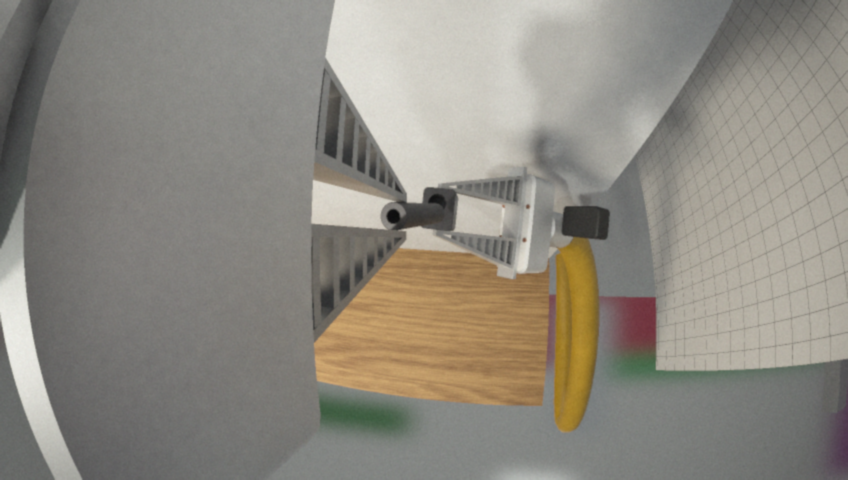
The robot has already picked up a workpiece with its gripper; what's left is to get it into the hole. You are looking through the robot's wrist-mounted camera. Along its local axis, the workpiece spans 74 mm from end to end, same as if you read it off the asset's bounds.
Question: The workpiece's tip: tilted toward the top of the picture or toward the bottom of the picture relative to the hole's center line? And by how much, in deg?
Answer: Up, 4°
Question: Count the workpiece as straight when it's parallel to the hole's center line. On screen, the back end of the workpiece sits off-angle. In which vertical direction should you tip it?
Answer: Up
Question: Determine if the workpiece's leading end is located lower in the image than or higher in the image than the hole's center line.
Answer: Lower
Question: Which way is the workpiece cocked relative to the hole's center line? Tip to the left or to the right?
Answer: Right
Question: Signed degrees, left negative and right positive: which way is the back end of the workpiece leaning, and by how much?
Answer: -8°
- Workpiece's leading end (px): (434, 213)
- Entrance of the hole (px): (437, 202)
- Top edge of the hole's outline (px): (437, 193)
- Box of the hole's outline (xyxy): [427, 193, 446, 212]
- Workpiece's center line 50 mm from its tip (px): (410, 215)
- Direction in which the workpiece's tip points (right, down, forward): [0.30, -0.10, 0.95]
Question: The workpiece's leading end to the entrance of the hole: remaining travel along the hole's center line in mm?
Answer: Can't tell exactly from nearly end-on: about 24 to 50 mm. A look from the side would settle it.
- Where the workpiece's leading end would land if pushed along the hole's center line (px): (439, 215)
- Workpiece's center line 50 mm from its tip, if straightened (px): (423, 208)
